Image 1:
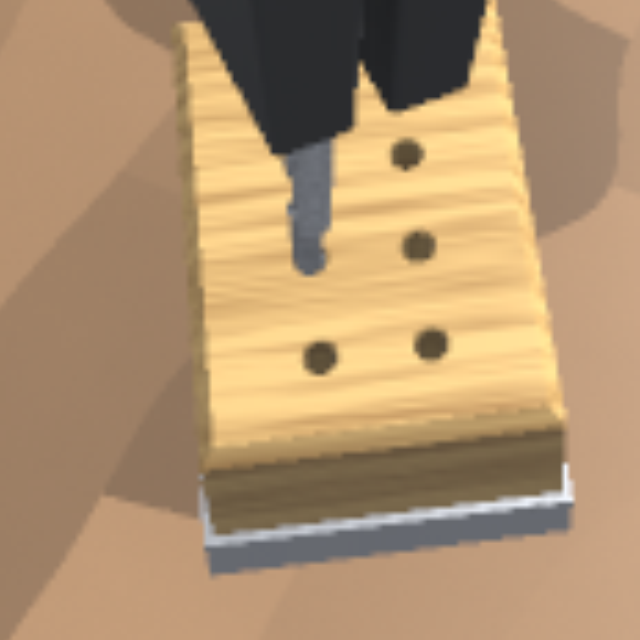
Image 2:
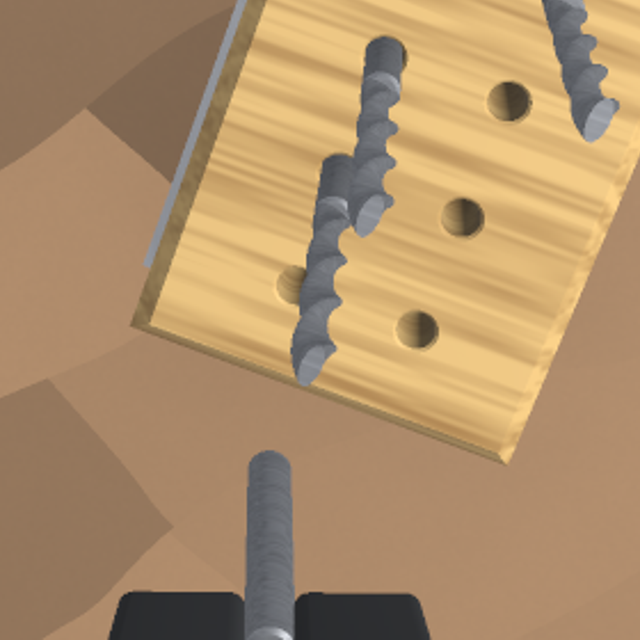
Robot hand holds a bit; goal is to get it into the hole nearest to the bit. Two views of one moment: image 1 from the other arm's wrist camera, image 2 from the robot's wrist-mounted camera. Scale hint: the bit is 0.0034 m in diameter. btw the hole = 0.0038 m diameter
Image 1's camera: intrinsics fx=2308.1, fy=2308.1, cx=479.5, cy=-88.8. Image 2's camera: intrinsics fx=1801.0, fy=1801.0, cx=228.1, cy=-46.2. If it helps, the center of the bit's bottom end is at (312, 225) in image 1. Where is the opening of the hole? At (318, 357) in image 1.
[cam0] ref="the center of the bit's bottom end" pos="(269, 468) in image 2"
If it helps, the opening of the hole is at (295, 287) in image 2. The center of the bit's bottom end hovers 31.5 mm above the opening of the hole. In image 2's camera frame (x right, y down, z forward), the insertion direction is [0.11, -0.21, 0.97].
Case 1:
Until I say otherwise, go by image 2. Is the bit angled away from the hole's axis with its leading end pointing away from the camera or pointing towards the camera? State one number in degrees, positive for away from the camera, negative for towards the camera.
1

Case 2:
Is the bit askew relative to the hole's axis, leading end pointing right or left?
left

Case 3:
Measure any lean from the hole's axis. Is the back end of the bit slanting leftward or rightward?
It slants rightward.

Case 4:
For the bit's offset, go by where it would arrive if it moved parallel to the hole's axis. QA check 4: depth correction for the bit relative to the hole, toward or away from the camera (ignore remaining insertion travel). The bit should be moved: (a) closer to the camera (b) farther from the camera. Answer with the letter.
a

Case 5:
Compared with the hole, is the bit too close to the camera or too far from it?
Too far
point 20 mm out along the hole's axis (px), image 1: (308, 267)
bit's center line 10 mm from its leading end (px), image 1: (315, 168)
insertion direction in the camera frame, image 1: [0.00, 0.61, 0.79]
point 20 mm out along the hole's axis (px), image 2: (279, 379)
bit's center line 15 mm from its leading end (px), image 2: (269, 571)
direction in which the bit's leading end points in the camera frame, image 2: [0.02, -0.21, 0.98]
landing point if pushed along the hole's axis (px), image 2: (297, 307)
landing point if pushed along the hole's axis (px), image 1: (328, 372)

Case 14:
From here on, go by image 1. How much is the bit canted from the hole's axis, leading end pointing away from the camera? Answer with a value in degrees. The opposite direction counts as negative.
-2

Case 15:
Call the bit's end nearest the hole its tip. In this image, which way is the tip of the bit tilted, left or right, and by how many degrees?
Left, 5 degrees
